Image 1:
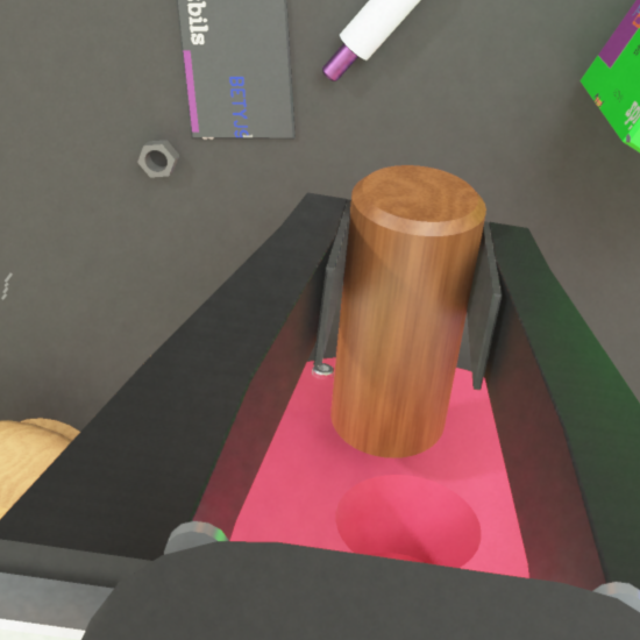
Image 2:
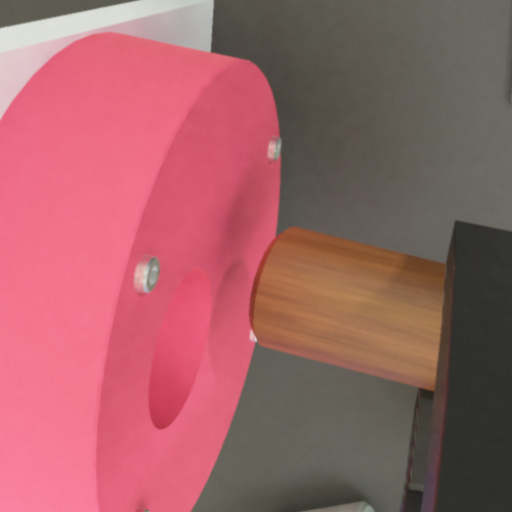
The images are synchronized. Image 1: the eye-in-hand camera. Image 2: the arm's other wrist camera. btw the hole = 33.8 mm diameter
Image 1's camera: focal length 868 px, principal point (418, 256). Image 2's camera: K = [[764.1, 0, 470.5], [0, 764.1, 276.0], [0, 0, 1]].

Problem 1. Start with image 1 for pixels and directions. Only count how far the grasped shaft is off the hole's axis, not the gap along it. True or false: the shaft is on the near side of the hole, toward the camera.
False

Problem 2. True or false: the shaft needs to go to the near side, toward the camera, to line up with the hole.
True

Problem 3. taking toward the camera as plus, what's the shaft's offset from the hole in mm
-19.5 mm

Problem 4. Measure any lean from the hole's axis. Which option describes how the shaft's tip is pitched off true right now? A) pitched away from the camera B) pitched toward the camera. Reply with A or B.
A

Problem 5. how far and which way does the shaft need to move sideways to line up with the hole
9.2 mm right

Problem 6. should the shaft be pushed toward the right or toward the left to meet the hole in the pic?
toward the right

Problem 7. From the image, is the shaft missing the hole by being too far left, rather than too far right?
Yes
